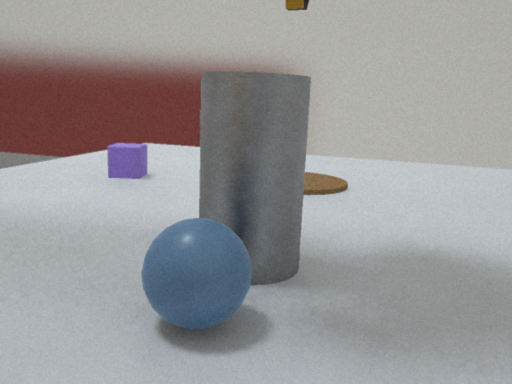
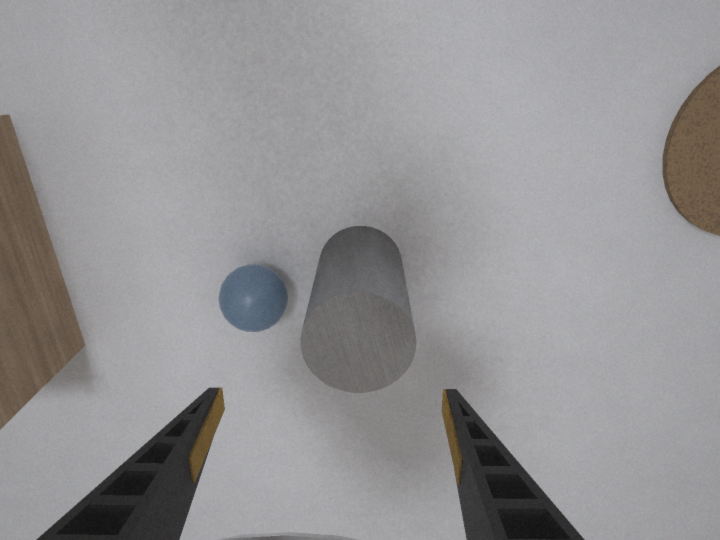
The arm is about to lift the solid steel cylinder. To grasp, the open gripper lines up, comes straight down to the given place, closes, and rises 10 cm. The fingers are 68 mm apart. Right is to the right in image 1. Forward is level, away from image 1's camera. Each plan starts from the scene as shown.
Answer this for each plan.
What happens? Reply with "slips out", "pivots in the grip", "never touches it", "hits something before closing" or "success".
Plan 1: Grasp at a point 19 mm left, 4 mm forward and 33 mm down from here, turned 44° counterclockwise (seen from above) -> slips out
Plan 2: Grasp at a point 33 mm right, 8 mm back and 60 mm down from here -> never touches it
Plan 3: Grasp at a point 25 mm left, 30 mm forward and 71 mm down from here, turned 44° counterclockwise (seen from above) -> hits something before closing
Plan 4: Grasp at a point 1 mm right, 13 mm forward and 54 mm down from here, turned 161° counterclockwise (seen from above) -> success
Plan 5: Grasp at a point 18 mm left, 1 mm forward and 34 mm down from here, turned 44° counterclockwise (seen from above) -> slips out
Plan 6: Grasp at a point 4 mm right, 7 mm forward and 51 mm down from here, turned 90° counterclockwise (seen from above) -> success
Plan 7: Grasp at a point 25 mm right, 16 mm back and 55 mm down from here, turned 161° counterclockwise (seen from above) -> never touches it
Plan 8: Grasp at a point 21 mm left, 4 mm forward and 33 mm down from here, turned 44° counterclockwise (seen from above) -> slips out
